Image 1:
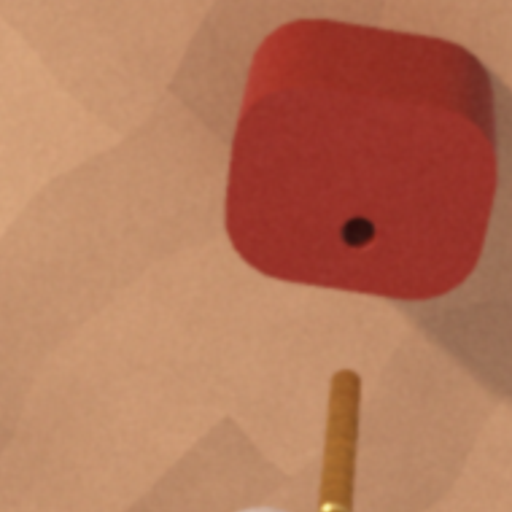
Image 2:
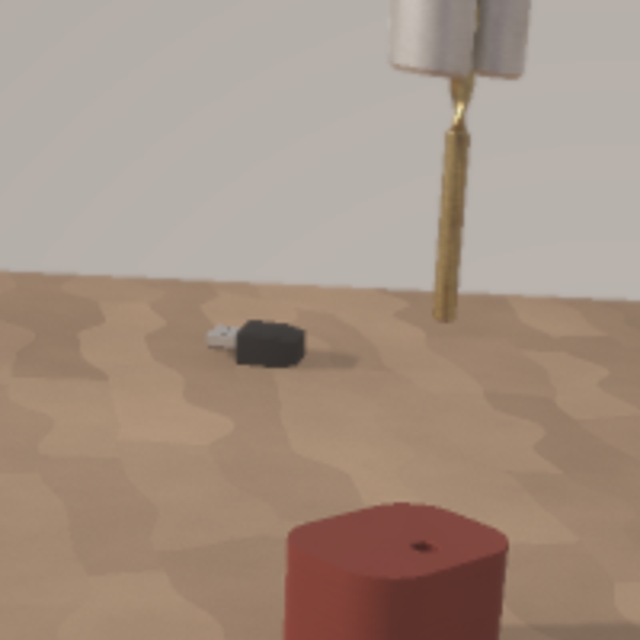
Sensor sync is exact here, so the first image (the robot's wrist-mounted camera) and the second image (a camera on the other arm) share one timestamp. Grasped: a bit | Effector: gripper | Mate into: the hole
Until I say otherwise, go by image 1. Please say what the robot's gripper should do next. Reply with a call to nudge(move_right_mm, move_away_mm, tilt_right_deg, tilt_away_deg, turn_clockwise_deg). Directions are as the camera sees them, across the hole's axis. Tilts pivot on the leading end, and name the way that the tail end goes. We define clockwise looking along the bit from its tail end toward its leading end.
nudge(0.0, -0.1, 0, 0, 0)
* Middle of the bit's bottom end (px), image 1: [346, 381]
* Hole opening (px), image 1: [358, 234]
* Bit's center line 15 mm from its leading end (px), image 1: [340, 449]
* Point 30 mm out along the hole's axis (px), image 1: [349, 342]
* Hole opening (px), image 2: [425, 546]
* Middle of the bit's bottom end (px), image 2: [443, 320]
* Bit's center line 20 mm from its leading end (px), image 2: [453, 192]
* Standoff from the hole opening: 39.2 mm
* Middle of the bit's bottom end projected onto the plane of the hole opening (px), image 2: [426, 546]
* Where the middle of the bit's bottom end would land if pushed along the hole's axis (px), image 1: [358, 234]
